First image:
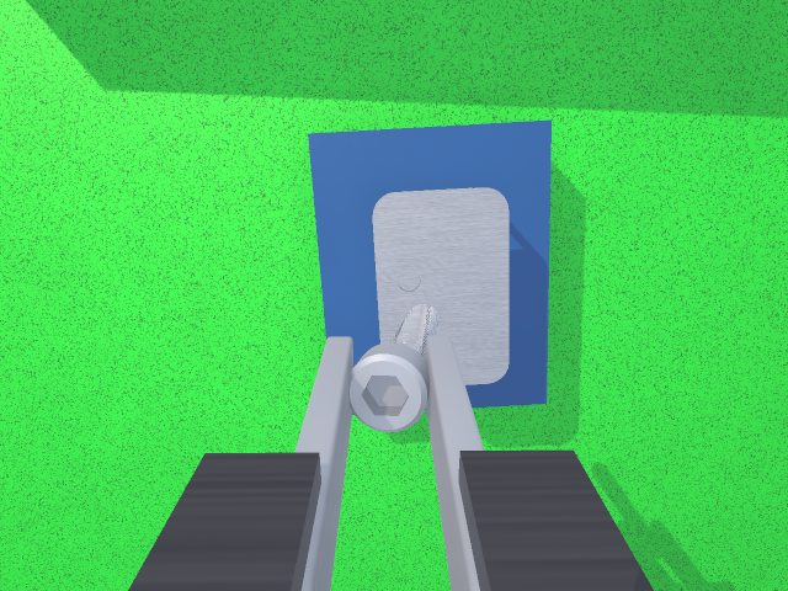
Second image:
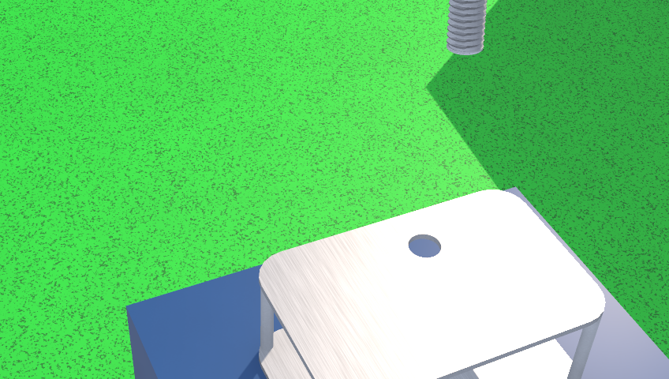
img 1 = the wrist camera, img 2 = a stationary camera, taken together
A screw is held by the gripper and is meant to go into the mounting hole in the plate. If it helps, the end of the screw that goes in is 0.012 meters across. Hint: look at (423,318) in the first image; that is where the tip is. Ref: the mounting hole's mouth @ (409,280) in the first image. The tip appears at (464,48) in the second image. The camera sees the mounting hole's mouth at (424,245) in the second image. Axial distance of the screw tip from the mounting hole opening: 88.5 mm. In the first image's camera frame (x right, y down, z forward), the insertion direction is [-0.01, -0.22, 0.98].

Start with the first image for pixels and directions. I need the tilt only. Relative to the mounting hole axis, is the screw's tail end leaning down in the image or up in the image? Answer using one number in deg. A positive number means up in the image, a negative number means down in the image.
2
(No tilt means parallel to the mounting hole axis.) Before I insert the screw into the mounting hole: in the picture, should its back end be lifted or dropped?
Dropped
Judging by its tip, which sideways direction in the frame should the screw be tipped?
Left
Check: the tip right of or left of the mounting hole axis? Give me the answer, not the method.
right
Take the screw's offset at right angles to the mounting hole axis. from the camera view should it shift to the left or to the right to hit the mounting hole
to the left
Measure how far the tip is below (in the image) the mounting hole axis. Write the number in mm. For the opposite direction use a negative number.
-2.6
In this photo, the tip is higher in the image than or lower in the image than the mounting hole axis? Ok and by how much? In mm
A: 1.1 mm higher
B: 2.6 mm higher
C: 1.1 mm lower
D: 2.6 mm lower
B
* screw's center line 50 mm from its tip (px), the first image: (401,362)
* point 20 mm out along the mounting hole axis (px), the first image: (410,288)
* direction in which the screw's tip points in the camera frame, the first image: [0.18, -0.19, 0.97]
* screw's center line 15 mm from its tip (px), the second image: (467,2)
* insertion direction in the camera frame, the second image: [-0.05, 0.74, 0.67]
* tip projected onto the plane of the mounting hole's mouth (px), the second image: (432,247)
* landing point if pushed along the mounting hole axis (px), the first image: (412,276)
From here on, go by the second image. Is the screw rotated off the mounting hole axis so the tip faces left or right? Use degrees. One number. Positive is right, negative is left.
5
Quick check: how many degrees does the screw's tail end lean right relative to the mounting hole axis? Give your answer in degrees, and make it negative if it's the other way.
-5
